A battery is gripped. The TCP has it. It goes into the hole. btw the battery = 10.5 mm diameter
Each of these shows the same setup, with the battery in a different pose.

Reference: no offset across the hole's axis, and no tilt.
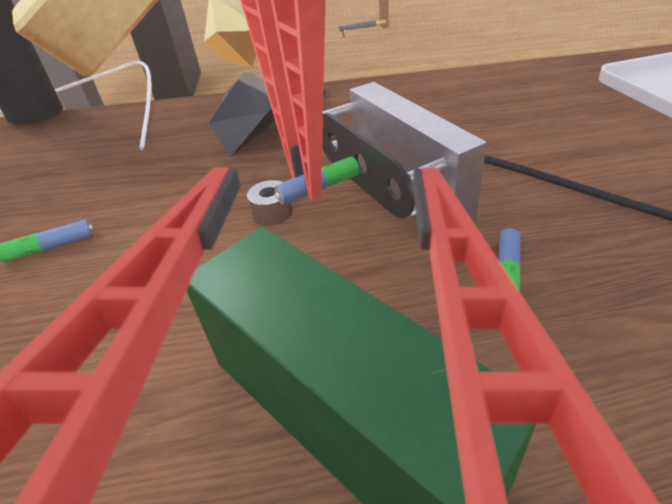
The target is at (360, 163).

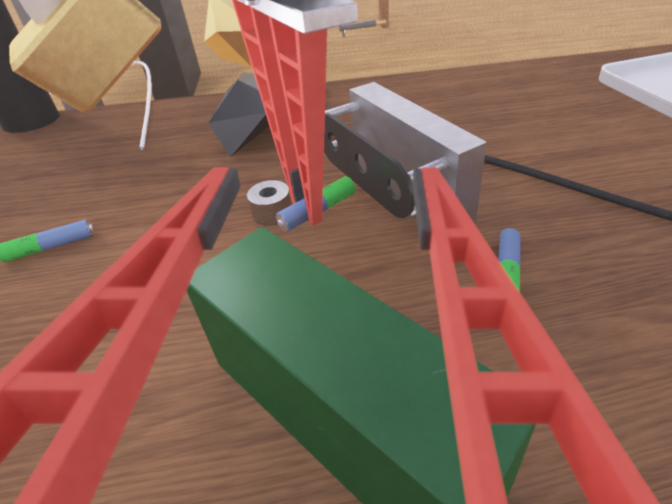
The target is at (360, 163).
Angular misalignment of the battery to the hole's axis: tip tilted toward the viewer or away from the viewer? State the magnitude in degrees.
Away, 8.8°
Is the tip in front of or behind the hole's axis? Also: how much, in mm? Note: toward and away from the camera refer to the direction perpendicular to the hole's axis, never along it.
Behind, 3.8 mm
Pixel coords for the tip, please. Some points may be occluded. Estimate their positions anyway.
(349, 185)
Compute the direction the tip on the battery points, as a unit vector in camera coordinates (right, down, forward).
[0.71, -0.43, 0.56]

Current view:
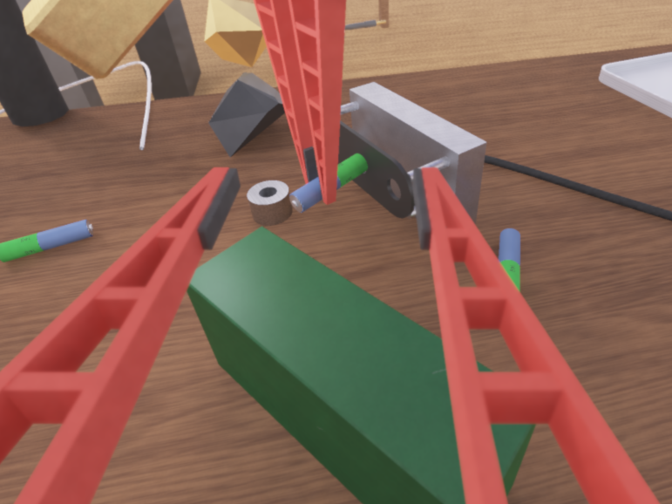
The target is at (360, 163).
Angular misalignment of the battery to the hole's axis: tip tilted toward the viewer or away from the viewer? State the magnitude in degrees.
Away, 8.1°
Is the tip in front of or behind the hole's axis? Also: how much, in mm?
In front, 3.5 mm
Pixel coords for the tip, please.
(361, 162)
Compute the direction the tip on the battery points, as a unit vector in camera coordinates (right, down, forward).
[0.69, -0.49, 0.54]

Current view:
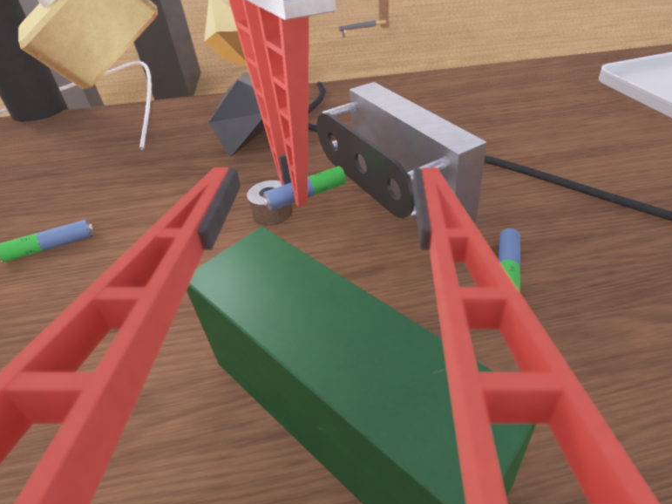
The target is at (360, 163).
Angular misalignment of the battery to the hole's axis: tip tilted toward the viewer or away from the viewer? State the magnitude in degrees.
Toward, 1.4°
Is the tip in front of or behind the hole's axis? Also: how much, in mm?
Behind, 12.5 mm
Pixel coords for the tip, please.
(341, 175)
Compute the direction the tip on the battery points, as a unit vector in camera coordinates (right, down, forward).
[0.85, -0.34, 0.41]

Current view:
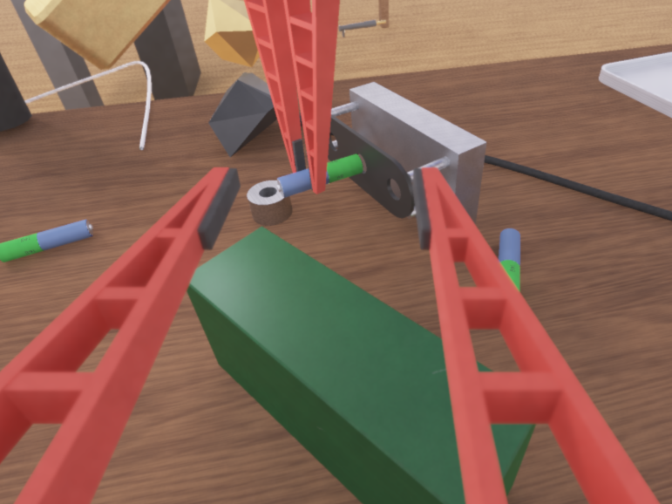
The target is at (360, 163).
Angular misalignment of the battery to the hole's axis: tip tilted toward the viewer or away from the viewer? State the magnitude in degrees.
Toward, 6.4°
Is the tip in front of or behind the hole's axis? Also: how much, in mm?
In front, 0.2 mm
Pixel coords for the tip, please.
(359, 163)
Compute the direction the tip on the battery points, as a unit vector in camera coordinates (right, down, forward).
[0.89, -0.31, 0.34]

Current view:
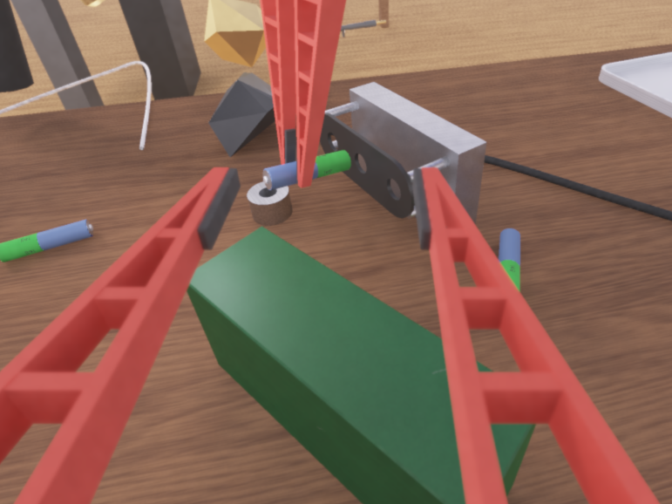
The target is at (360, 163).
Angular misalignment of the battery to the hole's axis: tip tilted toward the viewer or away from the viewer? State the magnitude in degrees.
Away, 6.8°
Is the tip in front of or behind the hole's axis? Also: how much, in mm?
In front, 3.3 mm
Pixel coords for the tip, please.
(345, 160)
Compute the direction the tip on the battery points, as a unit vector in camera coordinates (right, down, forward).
[0.80, -0.26, 0.54]

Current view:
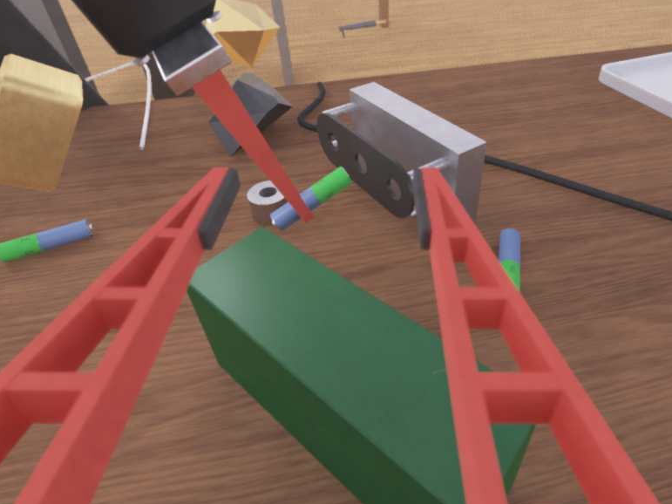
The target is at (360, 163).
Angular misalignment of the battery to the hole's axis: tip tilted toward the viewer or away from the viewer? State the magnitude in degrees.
Toward, 17.1°
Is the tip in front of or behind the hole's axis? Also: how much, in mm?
In front, 2.3 mm
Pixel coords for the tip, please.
(346, 174)
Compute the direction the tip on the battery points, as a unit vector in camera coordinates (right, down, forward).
[0.81, -0.57, 0.13]

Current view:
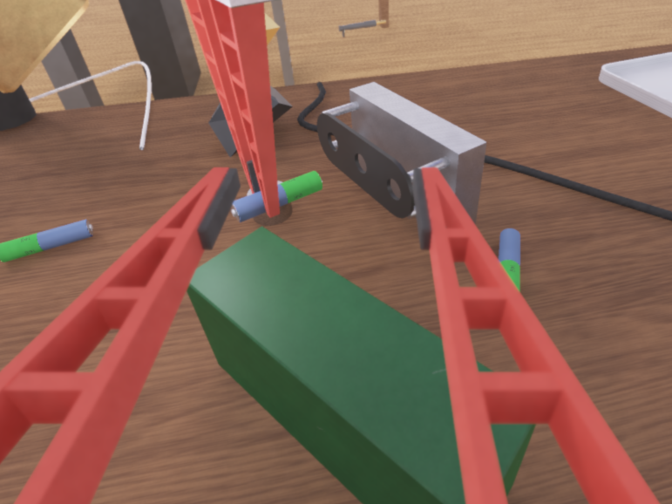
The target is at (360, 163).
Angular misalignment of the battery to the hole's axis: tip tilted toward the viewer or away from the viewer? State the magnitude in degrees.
Toward, 0.2°
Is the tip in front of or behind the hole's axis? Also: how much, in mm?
0.0 mm
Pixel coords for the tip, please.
(318, 180)
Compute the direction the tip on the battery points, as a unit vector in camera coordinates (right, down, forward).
[0.82, -0.36, 0.43]
